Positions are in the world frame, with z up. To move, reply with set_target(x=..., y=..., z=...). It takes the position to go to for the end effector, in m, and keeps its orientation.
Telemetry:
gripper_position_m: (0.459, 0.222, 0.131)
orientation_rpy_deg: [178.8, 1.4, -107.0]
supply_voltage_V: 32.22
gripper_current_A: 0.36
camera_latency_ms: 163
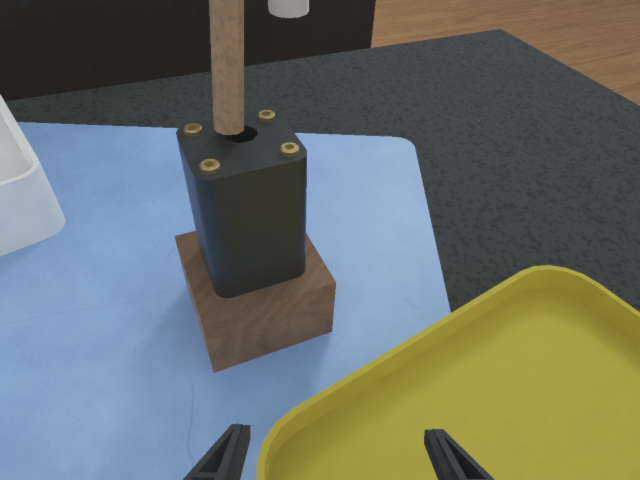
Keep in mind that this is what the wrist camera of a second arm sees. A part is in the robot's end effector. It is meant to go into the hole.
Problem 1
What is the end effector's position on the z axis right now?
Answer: 0.131
